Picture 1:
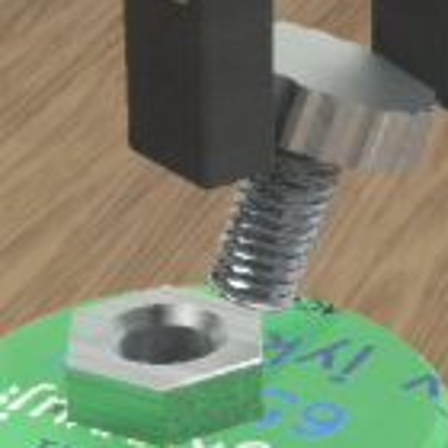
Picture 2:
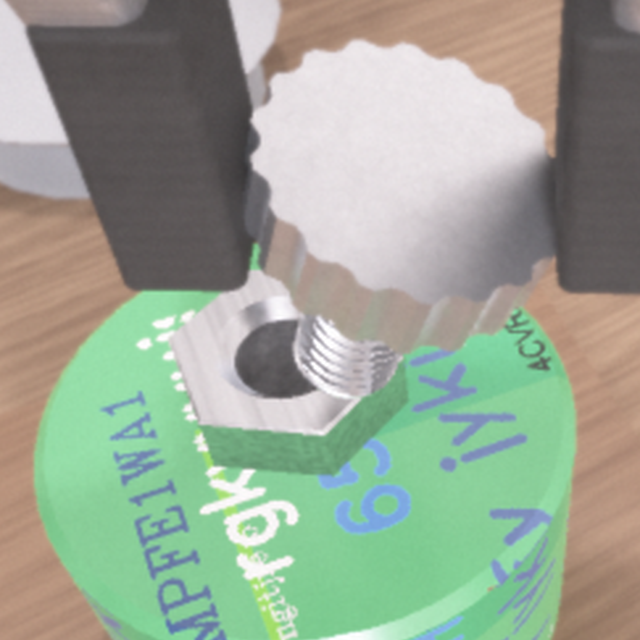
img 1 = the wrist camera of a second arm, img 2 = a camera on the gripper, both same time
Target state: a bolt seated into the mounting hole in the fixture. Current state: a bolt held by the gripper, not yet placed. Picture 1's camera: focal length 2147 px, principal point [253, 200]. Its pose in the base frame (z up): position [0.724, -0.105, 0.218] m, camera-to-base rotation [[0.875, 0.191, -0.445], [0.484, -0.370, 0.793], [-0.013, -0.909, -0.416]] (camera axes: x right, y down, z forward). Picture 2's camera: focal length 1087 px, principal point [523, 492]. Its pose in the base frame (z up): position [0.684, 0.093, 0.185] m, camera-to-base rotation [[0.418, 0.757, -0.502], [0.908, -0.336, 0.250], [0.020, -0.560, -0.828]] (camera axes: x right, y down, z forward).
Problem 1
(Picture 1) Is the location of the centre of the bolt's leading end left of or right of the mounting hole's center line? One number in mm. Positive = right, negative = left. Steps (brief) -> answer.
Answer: Lower end at [247, 292], mounting hole at [164, 333]
Gap along the axis ≈ 6.1 mm
Pushed straight in, it lands at [247, 333]
Its miss has a component of 83.1 px right
Scale that way ≈ 7.64 px/mm
Offset = 83.1 / 7.64 = 10.9 mm
So: 10.9
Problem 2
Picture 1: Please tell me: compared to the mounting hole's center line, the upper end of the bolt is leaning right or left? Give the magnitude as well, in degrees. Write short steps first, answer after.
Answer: Lower end at [247, 292]
30 mm back along its center line: [325, 83]
If it were straight, that would be at [243, 76]
The difference has a component of 82.3 px right
At about 8.03 px/mm, that's 82.3 / 8.03 = 10.2 mm
Its upper end leans asin(10.2 / 30) = 20° that way, so its lower end points left
So: 20° right
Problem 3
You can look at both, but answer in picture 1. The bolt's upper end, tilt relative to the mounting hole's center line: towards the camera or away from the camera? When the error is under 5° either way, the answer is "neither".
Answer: neither
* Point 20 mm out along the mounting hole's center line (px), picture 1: [160, 194]
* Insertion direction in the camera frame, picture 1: [0.01, 0.91, 0.42]
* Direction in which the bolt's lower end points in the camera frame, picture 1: [-0.33, 0.89, 0.32]
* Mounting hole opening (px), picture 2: [284, 345]
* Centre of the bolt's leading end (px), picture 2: [344, 355]
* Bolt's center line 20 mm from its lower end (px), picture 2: [384, 250]
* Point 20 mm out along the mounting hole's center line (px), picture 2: [253, 219]
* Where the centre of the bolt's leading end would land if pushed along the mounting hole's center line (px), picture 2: [350, 389]
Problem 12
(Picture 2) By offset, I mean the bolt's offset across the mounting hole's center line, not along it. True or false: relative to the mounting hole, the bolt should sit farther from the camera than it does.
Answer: True
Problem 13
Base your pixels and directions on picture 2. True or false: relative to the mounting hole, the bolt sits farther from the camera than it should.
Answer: False
